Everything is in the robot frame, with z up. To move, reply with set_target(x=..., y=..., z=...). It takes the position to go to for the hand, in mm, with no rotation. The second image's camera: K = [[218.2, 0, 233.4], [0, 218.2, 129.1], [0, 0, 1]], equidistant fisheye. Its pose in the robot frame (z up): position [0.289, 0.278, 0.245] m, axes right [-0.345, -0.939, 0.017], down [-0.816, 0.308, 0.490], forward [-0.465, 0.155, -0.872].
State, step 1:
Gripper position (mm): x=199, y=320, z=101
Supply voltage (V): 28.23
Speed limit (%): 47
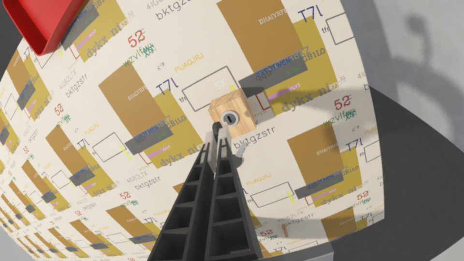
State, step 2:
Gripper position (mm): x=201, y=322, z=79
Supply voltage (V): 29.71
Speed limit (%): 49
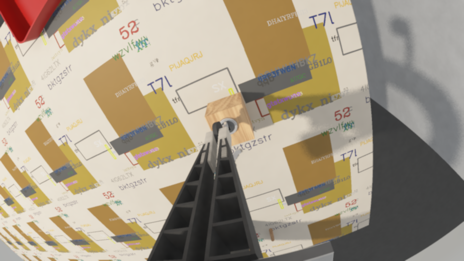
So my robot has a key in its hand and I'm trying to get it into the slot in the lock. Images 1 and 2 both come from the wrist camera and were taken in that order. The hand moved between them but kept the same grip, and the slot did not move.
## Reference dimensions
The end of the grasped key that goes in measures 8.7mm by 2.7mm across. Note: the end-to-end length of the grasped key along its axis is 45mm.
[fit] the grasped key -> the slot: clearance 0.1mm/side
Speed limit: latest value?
49%
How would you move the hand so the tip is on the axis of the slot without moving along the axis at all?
set_target(x=197, y=322, z=79)
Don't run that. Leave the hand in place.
set_target(x=201, y=322, z=79)
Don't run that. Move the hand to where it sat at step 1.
set_target(x=199, y=320, z=101)
